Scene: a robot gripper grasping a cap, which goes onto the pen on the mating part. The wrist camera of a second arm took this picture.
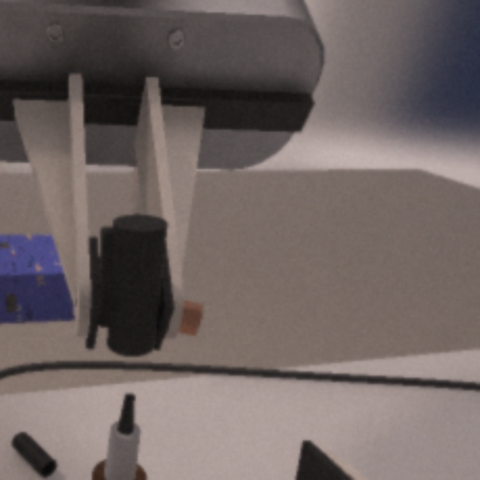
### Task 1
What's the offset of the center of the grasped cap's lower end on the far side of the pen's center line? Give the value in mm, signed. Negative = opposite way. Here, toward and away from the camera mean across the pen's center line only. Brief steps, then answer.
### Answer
Lower end at (130, 345), pen at (129, 395)
Gap along the axis ≈ 10.1 mm
Pushed straight on, it lands at (126, 380)
Its miss has a component of 15.1 px away from the camera
Scale that way ≈ 2.23 px/mm
Offset = 15.1 / 2.23 = 6.8 mm
Answer: 6.8
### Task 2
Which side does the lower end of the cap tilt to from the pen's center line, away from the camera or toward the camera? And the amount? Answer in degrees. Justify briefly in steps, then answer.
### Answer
Lower end at (130, 345)
20 mm back along its center line: (136, 265)
If it were straight, that would be at (140, 266)
The difference has a component of 0.1 px away from the camera
At about 1.69 px/mm, that's 0.1 / 1.69 = 0.1 mm
Its top leans asin(0.1 / 20) = 0° that way
Answer: 0°
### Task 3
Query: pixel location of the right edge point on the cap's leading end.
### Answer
(154, 347)
